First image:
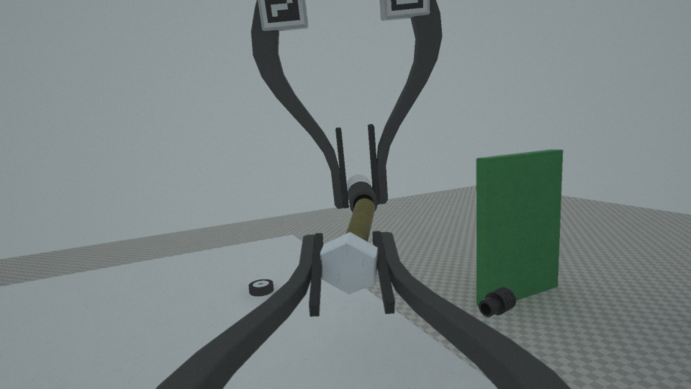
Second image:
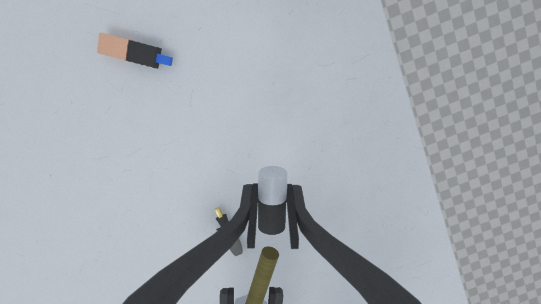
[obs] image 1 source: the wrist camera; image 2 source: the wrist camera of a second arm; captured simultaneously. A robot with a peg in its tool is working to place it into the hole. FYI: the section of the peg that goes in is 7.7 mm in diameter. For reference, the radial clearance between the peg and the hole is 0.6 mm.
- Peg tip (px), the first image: (365, 207)
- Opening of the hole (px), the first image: (363, 204)
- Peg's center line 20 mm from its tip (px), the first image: (358, 233)
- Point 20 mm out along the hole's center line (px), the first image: (369, 223)
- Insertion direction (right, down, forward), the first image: [-0.06, -0.32, 0.95]
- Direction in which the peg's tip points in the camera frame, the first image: [0.16, -0.40, 0.90]
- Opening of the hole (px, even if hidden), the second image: (271, 226)
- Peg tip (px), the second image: (270, 253)
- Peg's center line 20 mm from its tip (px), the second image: (259, 285)
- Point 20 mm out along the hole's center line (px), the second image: (270, 263)
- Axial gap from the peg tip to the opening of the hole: 11.5 mm
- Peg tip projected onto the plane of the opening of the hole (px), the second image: (270, 230)
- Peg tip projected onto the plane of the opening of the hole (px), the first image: (362, 197)
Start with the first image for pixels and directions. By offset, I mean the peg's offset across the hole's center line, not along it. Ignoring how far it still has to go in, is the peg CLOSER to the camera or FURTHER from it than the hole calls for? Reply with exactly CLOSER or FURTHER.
CLOSER
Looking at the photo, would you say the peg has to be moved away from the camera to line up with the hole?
Yes
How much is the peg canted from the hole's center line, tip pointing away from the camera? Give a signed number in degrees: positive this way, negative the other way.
-1
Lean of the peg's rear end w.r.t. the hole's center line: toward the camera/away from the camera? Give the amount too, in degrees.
1° away
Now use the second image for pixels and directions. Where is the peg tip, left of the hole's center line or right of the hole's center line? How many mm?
0.3 mm left
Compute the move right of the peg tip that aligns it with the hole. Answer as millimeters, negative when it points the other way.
0.3
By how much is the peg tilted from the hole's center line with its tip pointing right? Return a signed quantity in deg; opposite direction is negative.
13
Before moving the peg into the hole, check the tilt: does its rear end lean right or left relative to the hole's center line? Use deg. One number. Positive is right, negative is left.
-13
